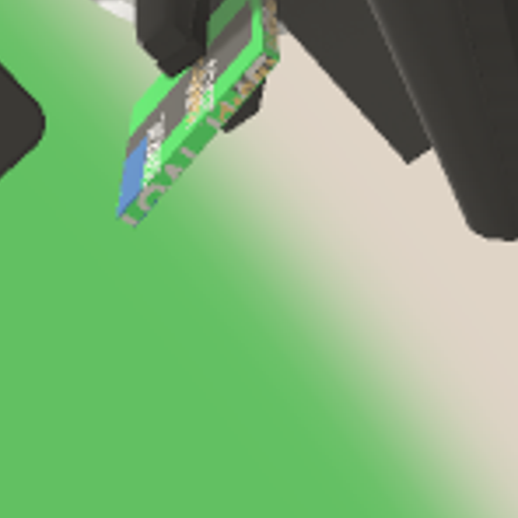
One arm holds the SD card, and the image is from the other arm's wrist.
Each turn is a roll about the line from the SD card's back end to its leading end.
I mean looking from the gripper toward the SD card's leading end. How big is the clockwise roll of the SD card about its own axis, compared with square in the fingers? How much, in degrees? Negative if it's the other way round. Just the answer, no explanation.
14

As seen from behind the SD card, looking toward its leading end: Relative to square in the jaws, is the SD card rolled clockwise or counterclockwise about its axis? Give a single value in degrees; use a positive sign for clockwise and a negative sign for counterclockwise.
14

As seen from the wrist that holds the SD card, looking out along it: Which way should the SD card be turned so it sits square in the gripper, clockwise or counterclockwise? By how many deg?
14° counterclockwise
